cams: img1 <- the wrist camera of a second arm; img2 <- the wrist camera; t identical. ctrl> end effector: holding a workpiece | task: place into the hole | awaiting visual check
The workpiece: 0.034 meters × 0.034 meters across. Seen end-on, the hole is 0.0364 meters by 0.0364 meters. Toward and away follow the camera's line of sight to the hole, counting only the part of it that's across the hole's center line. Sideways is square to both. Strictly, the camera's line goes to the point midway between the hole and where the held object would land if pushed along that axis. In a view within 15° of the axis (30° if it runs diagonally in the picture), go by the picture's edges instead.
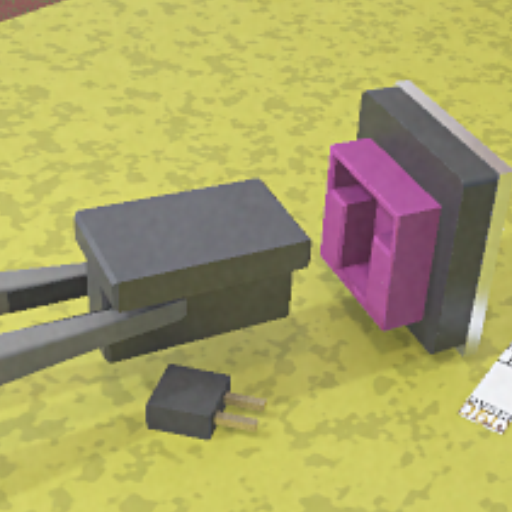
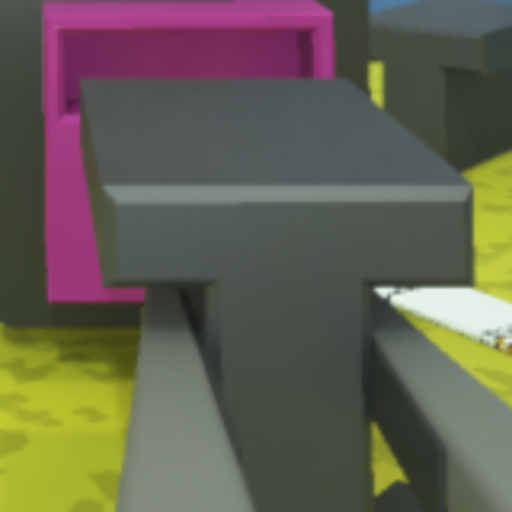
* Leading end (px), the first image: (283, 255)
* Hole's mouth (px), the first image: (355, 237)
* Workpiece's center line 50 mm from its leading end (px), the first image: (109, 295)
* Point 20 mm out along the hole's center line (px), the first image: (295, 251)
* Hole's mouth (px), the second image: (190, 158)
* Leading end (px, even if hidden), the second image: (212, 208)
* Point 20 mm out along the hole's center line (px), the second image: (208, 196)
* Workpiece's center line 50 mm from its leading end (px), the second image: (283, 358)
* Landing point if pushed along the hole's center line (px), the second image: (190, 162)
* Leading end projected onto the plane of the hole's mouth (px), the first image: (355, 238)
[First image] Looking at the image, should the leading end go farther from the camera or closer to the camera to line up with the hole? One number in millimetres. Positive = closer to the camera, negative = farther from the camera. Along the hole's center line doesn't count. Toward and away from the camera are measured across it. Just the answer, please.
0.2
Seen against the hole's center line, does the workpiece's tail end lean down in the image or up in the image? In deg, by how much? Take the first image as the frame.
0 degrees
